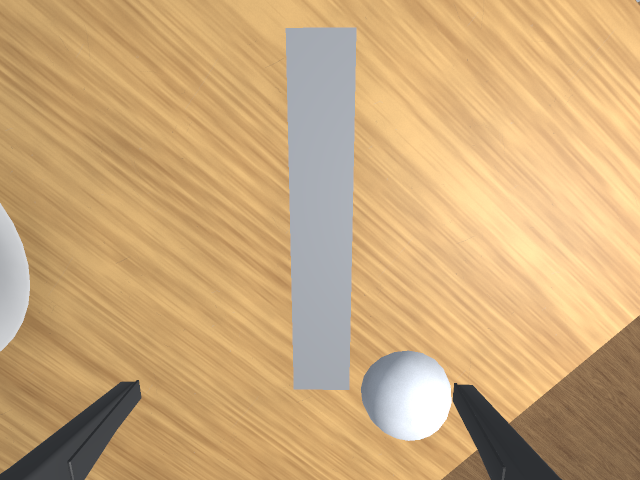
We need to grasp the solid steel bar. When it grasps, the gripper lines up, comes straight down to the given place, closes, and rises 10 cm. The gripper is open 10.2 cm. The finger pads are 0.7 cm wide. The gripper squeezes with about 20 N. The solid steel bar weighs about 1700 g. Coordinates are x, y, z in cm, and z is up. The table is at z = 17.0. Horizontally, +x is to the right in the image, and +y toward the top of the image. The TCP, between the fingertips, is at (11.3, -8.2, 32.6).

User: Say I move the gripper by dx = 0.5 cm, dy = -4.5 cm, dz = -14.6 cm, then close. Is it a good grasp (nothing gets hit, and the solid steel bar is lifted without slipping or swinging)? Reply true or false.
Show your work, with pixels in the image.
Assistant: Open fingertips: (252, 316) and (385, 317)
Their height above the table: 1.0 cm
Way in: clear.
The fingers overlap it by 1.0 cm from their tips.
Width at the pads: 4.2 cm
Once gripped, the pads press on it head-on.
Weight: about 1700 g
Center of mass: (321, 227), 7.0 cm horizontally from the middle of where it's gripped
That's more twist than the pads can resist.
Answer: false
